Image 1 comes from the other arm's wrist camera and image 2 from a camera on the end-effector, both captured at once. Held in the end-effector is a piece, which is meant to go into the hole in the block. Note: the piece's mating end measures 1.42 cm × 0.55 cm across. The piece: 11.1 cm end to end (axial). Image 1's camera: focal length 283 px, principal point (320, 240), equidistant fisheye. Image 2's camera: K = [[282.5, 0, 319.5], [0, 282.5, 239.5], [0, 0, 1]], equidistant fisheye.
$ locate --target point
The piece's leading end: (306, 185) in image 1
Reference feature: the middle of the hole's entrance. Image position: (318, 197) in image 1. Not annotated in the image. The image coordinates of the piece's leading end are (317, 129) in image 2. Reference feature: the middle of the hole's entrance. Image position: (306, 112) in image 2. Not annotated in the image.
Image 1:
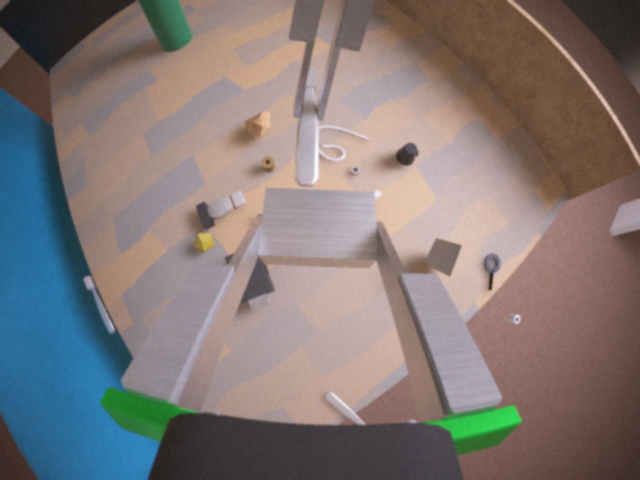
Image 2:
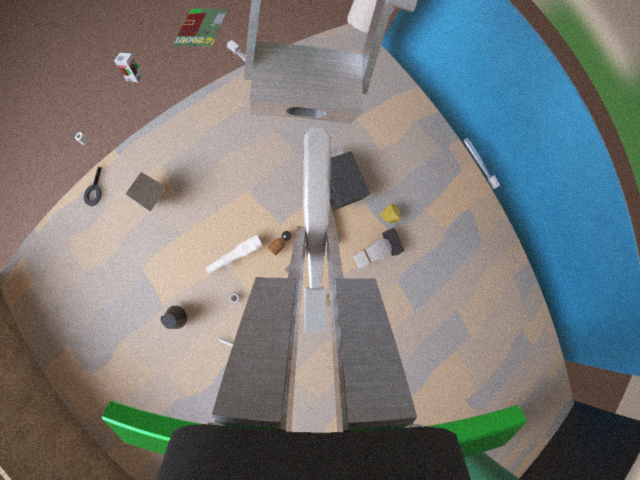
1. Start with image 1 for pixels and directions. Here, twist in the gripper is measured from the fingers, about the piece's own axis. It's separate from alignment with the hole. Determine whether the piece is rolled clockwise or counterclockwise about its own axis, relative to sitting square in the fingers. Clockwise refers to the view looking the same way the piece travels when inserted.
Clockwise
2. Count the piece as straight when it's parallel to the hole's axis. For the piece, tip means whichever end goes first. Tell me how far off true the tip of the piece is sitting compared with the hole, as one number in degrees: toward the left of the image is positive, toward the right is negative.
-1.8°
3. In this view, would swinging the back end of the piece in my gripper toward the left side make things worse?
Yes
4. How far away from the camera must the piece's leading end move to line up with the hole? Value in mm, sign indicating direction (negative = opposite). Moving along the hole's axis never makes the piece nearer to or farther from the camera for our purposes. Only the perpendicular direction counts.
-2
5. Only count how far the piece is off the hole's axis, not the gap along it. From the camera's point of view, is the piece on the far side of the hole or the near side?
The far side
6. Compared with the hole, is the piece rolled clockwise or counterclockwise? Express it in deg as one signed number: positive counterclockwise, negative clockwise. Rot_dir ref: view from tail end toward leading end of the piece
0.4
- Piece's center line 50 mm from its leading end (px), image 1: (308, 121)
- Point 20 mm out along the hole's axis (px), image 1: (319, 167)
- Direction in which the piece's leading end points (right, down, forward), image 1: [0.00, 0.95, -0.32]
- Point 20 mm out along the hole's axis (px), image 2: (304, 147)
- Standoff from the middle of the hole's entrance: 8 mm
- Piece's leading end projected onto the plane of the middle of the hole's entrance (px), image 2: (318, 115)
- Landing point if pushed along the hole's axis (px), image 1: (305, 198)
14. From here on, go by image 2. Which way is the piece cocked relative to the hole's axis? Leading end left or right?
Left
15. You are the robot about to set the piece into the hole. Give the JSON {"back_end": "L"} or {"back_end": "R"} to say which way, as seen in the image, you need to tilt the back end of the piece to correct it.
{"back_end": "L"}
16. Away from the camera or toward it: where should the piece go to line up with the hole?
Toward it
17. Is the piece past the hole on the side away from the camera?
Yes
